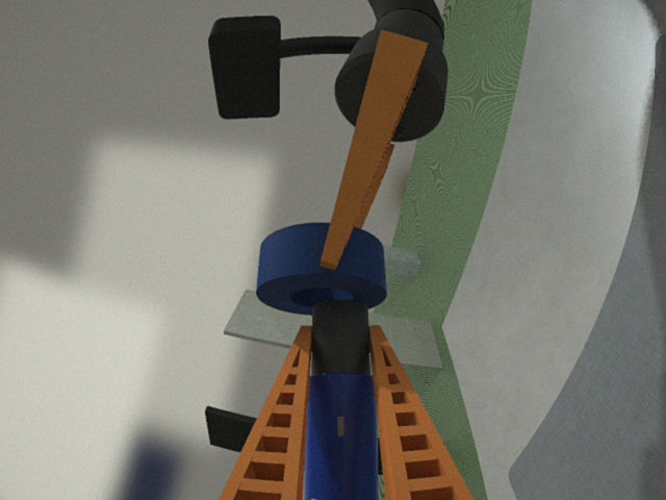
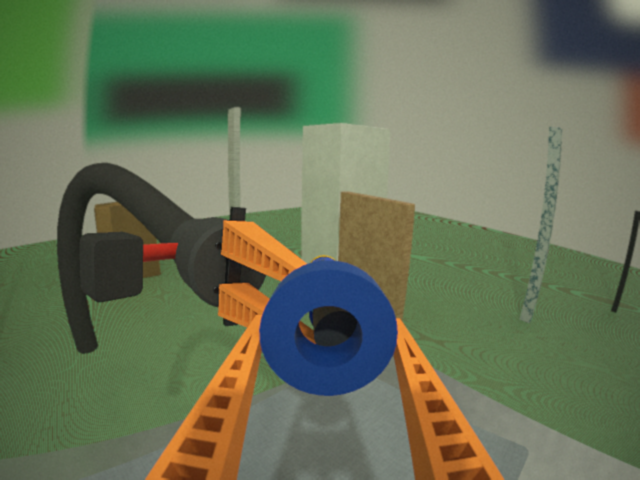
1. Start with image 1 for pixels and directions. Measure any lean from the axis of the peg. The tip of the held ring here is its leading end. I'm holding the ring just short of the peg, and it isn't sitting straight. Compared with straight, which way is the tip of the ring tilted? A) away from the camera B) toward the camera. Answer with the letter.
A
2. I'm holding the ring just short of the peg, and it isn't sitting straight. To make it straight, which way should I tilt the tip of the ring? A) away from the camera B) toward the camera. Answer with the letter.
B
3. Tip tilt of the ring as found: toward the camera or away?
As found, the tip is tilted 3° away from the camera.
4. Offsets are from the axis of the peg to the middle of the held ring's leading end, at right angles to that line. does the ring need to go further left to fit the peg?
no
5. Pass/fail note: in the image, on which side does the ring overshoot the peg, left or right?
Left
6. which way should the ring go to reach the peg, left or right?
right
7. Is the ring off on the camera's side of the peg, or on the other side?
the camera's side
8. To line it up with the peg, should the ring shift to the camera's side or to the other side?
the other side
